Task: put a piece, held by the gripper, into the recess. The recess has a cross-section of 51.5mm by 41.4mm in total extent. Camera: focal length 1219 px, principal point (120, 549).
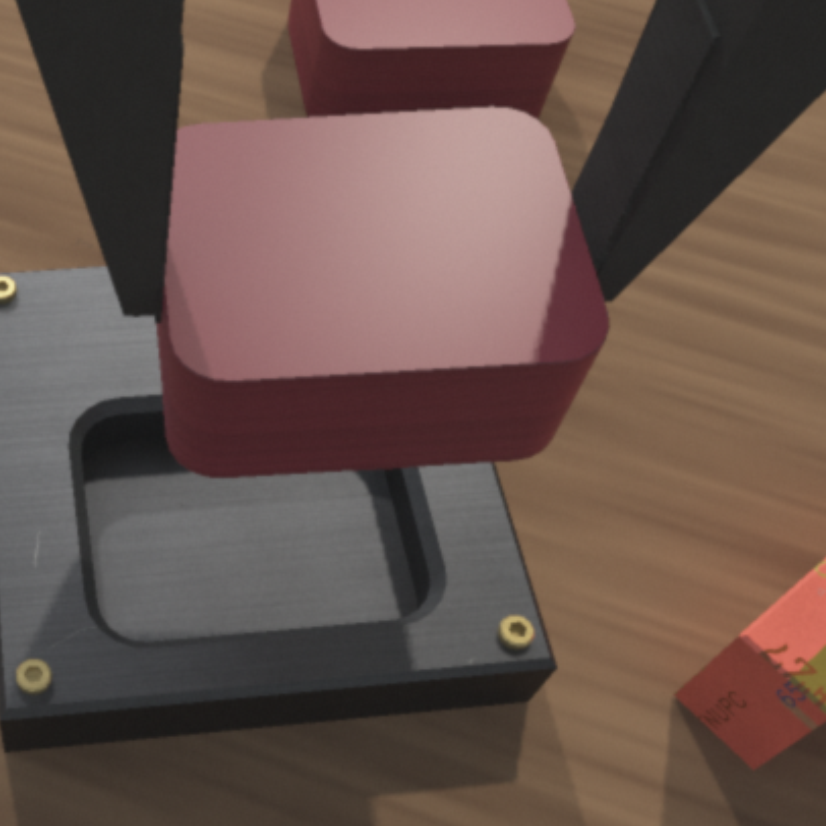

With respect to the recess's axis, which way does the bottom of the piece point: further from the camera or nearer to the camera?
further
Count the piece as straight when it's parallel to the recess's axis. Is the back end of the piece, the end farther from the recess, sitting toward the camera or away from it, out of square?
Toward the camera
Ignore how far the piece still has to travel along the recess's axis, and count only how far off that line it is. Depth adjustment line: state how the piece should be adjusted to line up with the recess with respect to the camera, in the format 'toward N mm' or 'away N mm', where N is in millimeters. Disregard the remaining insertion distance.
toward 7.3 mm
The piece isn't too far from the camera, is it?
Yes, it is.
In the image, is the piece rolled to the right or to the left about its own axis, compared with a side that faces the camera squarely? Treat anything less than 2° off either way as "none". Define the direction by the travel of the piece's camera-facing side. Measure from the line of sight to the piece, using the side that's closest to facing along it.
right
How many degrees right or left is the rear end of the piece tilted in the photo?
2° left.
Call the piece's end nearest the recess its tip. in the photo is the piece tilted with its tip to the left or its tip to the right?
right
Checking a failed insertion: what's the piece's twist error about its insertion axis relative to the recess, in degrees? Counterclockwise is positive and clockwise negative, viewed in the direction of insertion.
-3°
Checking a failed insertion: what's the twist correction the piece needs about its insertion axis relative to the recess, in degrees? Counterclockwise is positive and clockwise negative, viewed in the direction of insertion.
3°
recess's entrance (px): (252, 505)
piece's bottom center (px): (345, 343)
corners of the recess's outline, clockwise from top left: (76, 410), (384, 387), (443, 609), (102, 640)
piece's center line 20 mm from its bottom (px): (369, 239)
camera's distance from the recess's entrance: 19.2 cm
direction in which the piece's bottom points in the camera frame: [0.02, 0.47, 0.88]
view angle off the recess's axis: 32°
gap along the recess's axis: 34.3 mm
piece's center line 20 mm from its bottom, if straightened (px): (376, 237)
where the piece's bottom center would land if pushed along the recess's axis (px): (305, 479)
